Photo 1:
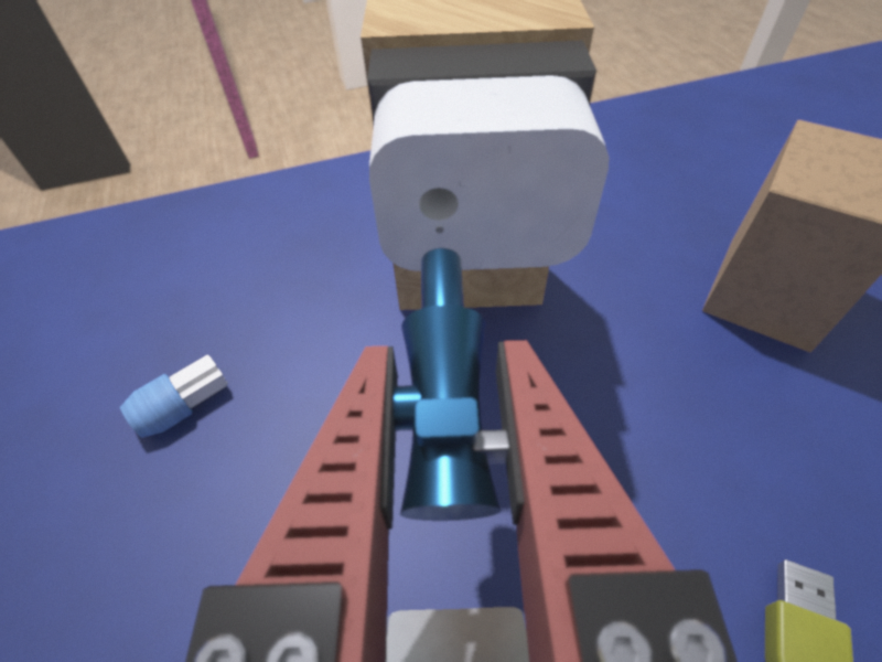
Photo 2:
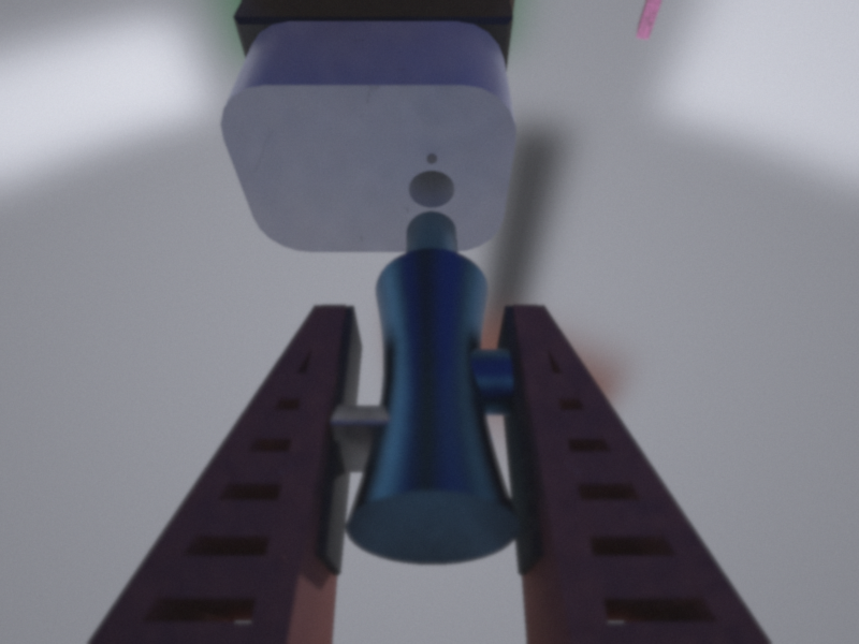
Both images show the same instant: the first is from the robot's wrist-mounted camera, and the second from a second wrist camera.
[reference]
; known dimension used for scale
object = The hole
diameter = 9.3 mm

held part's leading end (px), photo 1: (441, 259)
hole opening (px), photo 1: (438, 204)
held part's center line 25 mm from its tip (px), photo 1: (444, 362)
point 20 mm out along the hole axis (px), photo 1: (440, 263)
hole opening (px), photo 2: (431, 189)
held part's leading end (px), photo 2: (431, 231)
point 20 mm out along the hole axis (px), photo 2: (432, 263)
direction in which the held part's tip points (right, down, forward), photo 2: [0.00, -0.69, 0.72]
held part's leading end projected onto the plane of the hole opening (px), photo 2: (431, 176)
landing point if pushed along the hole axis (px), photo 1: (439, 215)

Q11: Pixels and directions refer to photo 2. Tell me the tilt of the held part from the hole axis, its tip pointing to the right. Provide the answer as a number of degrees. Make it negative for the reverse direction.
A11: 0

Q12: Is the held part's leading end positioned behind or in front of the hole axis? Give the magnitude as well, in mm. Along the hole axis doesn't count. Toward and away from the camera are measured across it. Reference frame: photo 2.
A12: 3.2 mm in front

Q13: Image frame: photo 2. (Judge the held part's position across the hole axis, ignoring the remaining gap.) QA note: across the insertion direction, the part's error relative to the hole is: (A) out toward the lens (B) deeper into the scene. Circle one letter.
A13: A

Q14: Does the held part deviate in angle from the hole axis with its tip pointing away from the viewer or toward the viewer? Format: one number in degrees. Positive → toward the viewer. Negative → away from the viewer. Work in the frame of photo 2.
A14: -10

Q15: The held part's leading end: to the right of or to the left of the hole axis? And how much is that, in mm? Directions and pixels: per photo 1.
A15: 0.1 mm right
